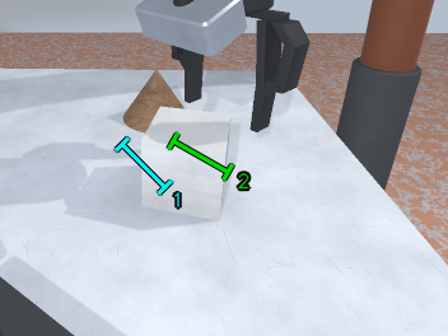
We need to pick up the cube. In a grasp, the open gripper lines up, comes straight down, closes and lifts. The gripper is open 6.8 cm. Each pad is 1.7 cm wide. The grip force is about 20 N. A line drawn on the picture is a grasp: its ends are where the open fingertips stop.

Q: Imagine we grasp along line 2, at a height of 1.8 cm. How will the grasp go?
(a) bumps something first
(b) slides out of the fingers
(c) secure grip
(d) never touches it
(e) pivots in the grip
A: a
